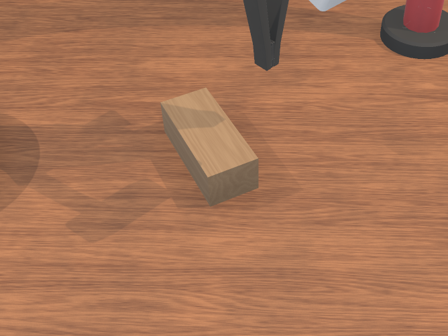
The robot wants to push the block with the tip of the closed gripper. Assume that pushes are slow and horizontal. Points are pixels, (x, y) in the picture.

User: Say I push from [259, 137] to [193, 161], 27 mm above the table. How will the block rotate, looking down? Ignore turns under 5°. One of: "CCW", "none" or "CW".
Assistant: CW
